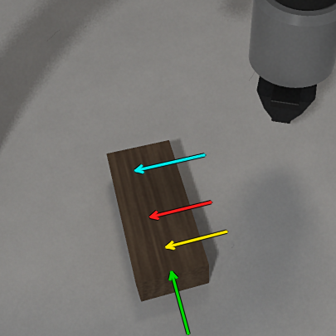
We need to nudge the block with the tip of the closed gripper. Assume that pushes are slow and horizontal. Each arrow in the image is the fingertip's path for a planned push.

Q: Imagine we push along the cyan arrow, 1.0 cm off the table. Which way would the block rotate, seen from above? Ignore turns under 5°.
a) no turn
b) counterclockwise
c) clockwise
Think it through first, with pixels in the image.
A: The push goes from (204, 155) to (135, 170).
In the image, it goes mostly left.
The center of mass is at (155, 216). Projected to the push's height, it's at (156, 220).
The push's line passes above the center of mass.
Pushing left, above the center of mass, turns it counterclockwise.
Answer: b
